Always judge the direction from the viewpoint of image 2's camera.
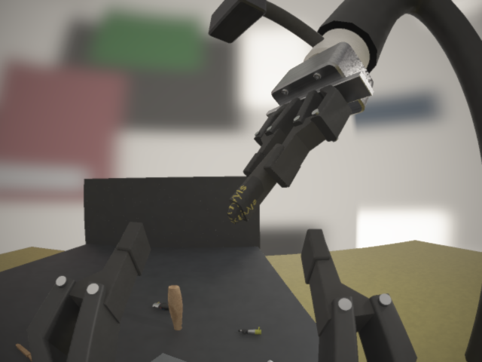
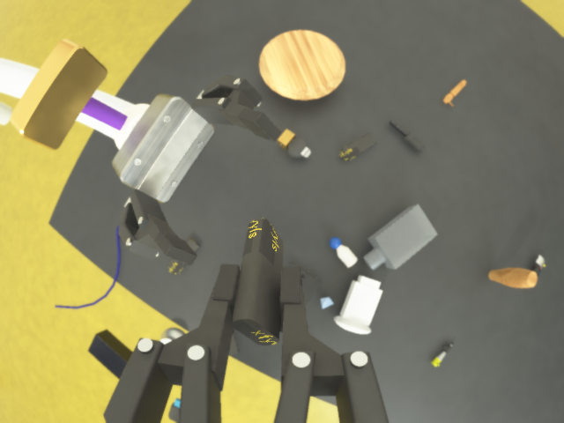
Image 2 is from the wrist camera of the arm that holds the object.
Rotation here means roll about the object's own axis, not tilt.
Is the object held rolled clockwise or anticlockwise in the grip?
anticlockwise
